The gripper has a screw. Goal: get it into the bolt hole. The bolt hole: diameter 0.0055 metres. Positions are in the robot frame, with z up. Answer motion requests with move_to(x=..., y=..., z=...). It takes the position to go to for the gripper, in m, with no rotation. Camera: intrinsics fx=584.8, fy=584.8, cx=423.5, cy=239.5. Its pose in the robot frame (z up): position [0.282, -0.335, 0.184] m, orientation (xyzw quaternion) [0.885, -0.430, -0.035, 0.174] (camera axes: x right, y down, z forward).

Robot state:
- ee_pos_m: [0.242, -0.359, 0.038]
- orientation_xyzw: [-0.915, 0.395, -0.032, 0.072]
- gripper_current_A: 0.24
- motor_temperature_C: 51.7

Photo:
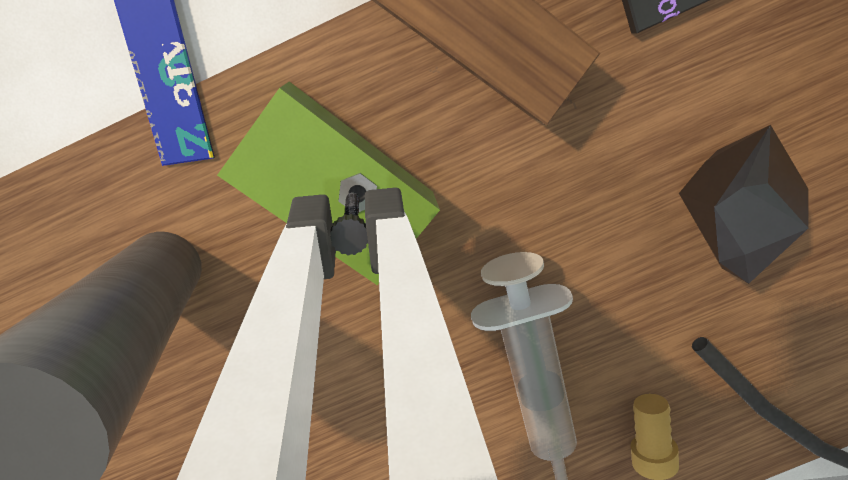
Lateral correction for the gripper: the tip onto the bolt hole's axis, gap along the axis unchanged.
move_to(x=0.244, y=-0.359, z=0.038)
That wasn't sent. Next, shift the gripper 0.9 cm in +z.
move_to(x=0.242, y=-0.359, z=0.047)
